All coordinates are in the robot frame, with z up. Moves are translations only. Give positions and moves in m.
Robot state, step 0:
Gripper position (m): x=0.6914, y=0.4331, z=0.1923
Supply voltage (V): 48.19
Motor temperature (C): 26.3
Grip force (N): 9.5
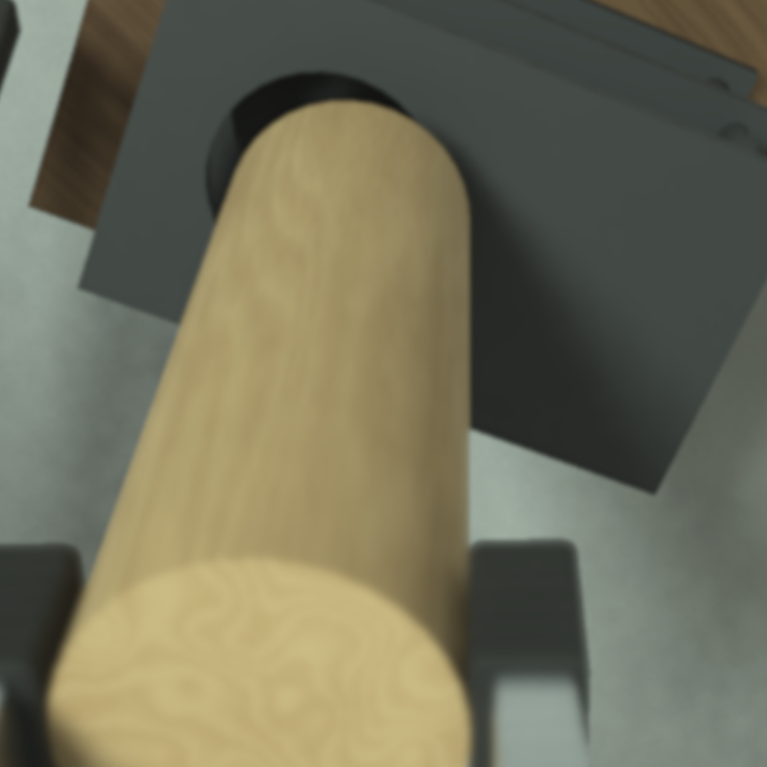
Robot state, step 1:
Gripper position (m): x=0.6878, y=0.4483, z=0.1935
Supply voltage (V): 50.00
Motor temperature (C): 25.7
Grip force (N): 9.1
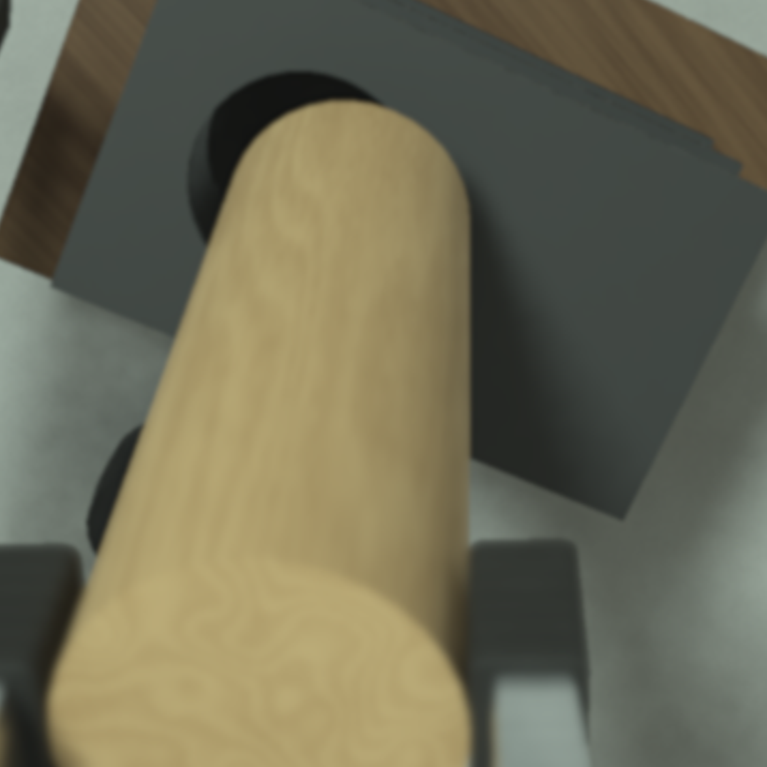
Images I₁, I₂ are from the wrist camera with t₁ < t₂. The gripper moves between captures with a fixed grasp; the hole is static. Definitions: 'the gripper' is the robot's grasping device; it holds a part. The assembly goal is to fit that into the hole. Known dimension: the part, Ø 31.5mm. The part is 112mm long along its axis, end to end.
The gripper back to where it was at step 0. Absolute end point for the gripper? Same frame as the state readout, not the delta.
x=0.6914, y=0.4331, z=0.1923

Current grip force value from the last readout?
9.1 N

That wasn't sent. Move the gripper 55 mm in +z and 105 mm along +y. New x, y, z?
x=0.6878, y=0.5533, z=0.2485
